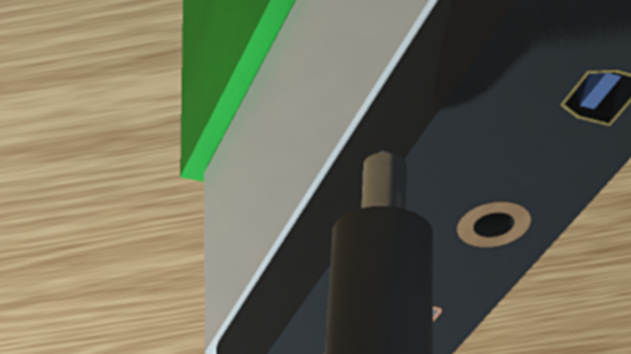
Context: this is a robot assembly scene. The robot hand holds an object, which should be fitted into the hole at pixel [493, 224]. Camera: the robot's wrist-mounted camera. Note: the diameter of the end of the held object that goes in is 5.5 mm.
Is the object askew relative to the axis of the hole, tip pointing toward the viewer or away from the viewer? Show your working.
Tip at (385, 160)
20 mm back along its center line: (380, 299)
If it were straight, that would be at (404, 291)
The difference has a component of 4.7 px away from the viewer
At about 4.7 px/mm, that's 4.7 / 4.7 = 1.0 mm
Its back end leans asin(1.0 / 20) = 3° that way, so its tip points toward the viewer
So: toward
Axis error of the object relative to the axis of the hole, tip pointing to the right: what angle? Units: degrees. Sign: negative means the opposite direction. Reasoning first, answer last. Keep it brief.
Tip at (385, 160)
20 mm back along its center line: (380, 299)
If it were straight, that would be at (404, 291)
The difference has a component of 25.0 px to the left
At about 8.55 px/mm, that's 25.0 / 8.55 = 2.9 mm
Its back end leans asin(2.9 / 20) = 8° that way, so its tip points to the right
So: 8
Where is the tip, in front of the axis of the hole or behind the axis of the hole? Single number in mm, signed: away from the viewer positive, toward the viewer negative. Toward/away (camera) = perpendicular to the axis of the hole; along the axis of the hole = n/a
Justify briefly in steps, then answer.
Tip at (385, 160), hole at (493, 224)
Gap along the axis ≈ 2.9 mm
Pushed straight in, it lands at (383, 142)
Its miss has a component of 100.0 px toward the viewer
Scale that way ≈ 4.46 px/mm
Offset = 100.0 / 4.46 = 22.4 mm
So: -22.4
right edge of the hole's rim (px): (514, 221)
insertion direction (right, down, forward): [-0.11, -0.73, 0.68]
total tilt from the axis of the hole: 9°
